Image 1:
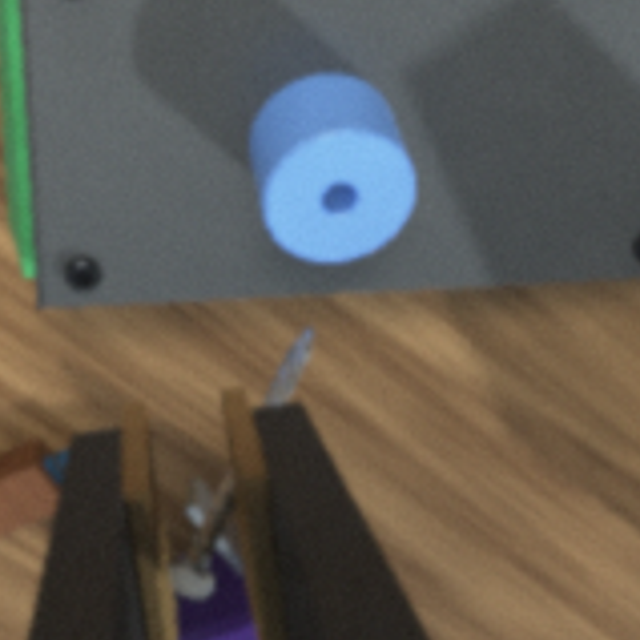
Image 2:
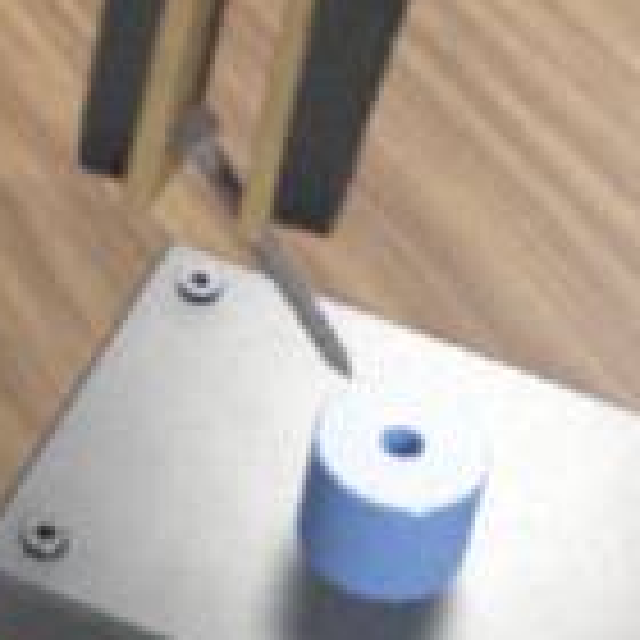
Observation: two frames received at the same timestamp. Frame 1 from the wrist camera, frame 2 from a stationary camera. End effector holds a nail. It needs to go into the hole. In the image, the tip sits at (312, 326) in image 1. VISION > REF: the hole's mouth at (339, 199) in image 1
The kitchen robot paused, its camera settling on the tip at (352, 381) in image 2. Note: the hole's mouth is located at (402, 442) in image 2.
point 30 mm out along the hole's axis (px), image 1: (394, 384)

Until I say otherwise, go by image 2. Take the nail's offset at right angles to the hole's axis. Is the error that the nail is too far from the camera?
No

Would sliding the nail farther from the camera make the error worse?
No
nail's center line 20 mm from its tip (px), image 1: (235, 480)

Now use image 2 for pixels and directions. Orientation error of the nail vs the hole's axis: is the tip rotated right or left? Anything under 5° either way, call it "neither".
right
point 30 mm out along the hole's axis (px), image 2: (461, 190)
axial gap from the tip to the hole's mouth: 12.0 mm
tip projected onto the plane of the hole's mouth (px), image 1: (295, 257)
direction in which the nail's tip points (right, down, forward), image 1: [0.43, -0.77, 0.48]

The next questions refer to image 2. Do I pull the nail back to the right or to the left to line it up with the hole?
right

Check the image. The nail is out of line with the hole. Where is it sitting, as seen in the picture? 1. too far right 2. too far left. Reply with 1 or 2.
2
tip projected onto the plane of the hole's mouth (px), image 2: (332, 477)

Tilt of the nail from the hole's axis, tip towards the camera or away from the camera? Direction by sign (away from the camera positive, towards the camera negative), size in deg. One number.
9

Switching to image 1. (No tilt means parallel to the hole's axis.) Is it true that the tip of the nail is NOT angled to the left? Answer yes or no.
yes
